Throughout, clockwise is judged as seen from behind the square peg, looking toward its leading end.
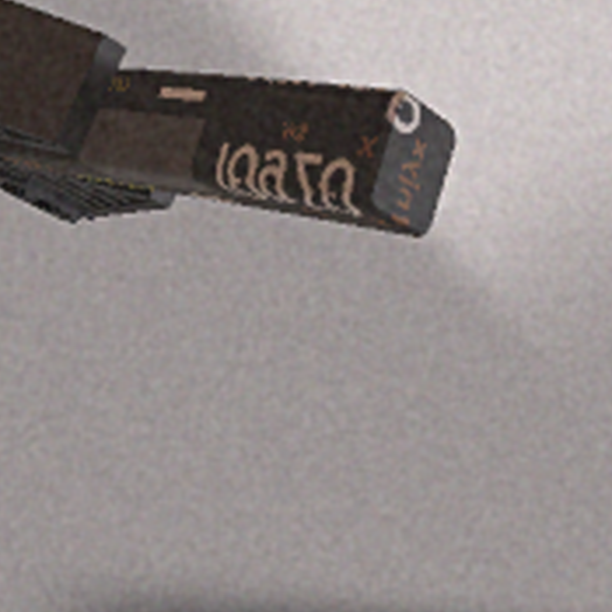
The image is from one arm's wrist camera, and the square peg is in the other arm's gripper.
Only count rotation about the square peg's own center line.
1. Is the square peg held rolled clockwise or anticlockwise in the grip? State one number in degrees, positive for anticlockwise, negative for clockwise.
-5
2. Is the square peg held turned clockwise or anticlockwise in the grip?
clockwise
